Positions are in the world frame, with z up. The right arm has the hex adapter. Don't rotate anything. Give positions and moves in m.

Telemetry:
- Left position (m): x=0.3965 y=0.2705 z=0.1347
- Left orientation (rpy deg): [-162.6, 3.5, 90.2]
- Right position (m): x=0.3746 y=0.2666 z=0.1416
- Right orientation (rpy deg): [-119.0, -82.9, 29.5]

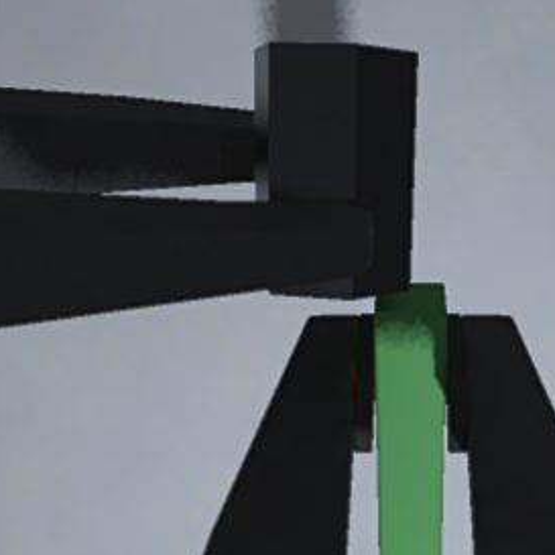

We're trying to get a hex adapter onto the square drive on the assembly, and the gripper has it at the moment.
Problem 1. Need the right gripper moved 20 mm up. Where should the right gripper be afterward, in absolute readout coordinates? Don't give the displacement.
x=0.3746 y=0.2666 z=0.1616
